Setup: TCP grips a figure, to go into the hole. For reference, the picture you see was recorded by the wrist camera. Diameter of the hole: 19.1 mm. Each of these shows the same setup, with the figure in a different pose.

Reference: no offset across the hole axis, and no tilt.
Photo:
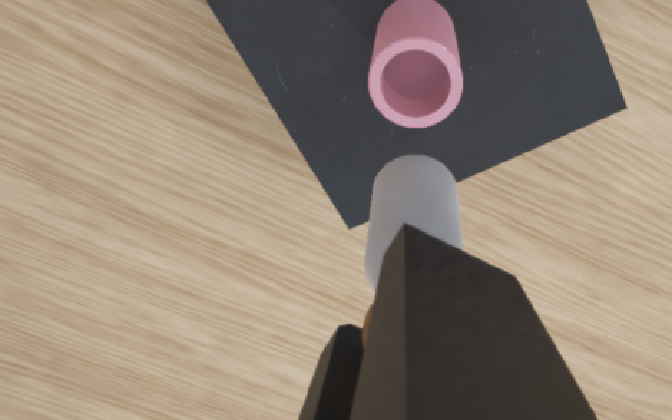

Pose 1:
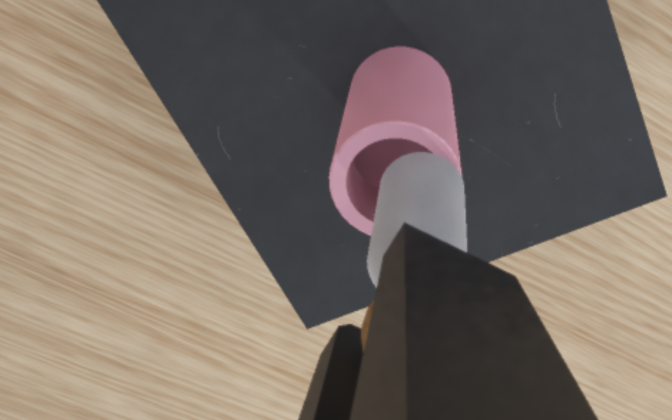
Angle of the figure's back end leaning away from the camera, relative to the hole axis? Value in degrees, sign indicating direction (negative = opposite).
1
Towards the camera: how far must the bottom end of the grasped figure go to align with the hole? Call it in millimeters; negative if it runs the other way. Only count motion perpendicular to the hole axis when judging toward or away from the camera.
0.7

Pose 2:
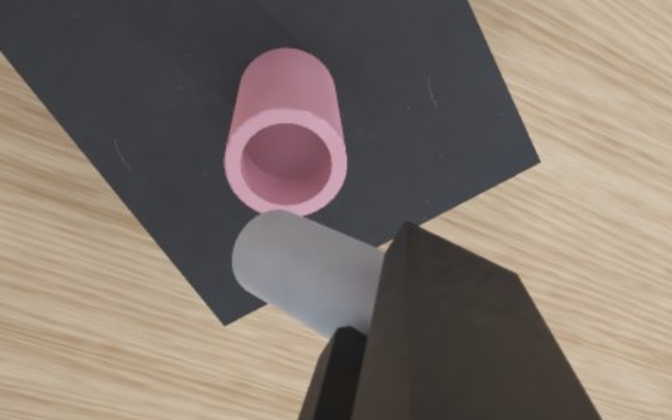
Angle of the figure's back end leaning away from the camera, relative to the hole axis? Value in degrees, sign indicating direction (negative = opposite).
-12
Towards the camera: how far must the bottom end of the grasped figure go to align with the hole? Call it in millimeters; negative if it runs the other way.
5.5

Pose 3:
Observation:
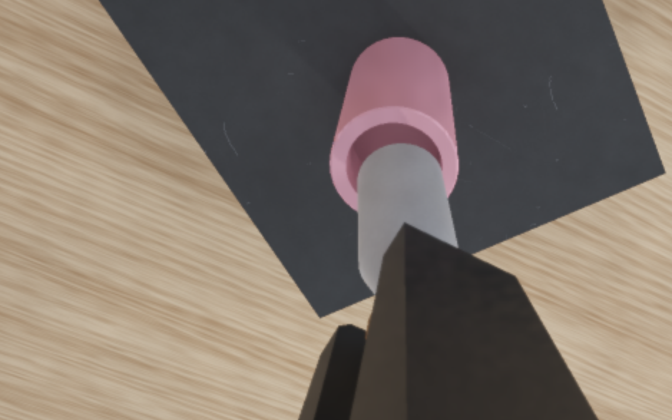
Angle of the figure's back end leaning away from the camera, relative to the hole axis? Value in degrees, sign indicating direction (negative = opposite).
4
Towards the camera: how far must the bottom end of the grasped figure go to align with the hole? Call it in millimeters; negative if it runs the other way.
-0.7

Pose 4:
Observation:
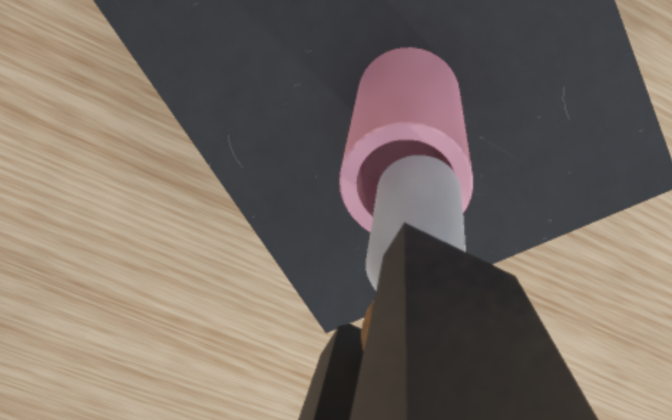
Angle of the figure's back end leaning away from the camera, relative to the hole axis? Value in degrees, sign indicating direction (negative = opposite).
0
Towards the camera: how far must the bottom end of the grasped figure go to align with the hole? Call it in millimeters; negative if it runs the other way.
1.3

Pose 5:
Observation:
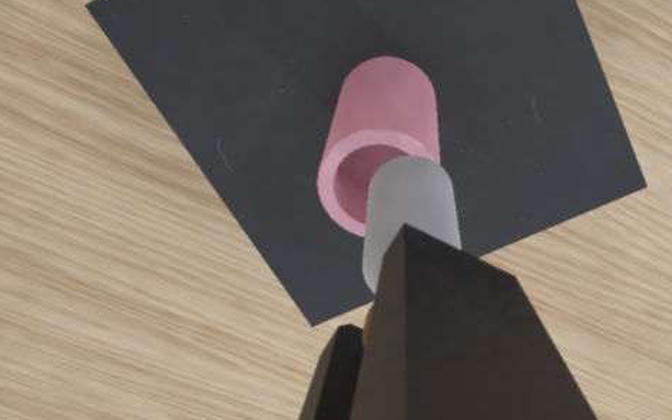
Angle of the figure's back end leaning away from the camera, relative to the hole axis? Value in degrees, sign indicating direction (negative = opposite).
0
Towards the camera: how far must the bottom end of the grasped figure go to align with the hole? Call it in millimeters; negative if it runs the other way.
-4.4

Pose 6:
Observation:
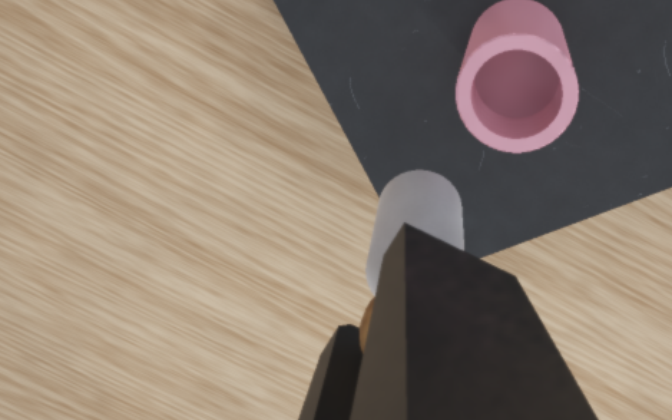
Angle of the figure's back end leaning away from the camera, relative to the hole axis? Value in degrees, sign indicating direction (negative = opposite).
-2
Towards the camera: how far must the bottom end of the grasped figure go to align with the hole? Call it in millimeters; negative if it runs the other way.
20.1

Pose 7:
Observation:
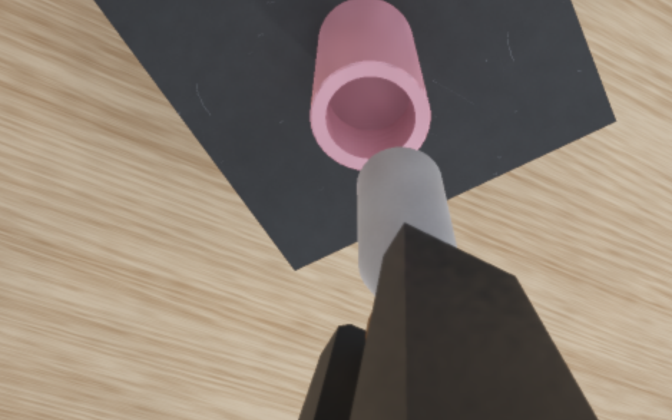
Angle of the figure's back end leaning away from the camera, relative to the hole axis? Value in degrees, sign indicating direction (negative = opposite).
0
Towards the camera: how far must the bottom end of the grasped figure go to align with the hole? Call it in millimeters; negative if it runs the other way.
4.1
